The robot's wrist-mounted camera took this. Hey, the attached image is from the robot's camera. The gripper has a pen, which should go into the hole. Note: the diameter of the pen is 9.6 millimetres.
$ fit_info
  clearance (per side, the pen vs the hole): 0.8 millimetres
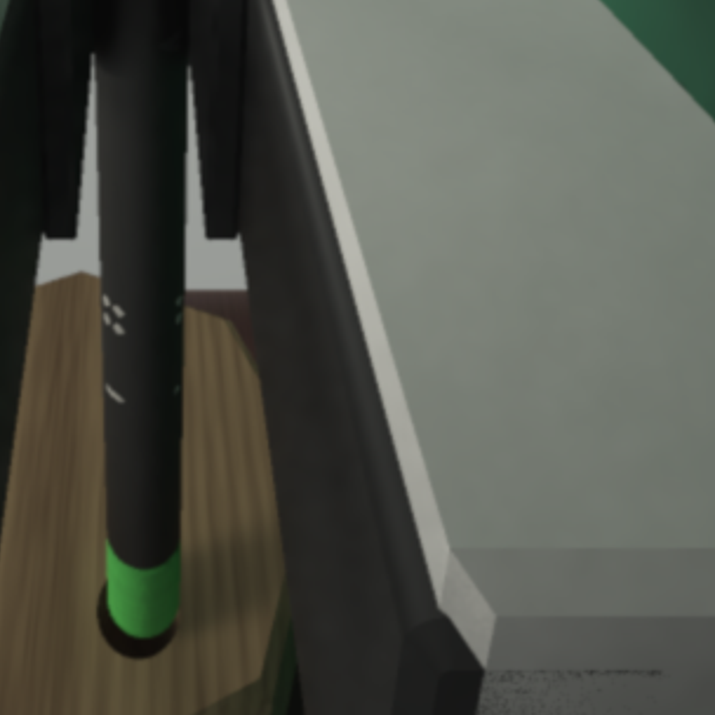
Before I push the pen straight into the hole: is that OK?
No. Shift the pen 1 mm left. Then push it straight in.
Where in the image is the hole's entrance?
(138, 609)
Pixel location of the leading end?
(144, 599)
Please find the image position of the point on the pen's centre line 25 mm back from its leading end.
(143, 468)
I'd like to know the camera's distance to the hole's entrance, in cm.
15.9 cm
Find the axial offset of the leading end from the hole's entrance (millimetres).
2 mm
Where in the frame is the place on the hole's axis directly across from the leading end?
(138, 601)
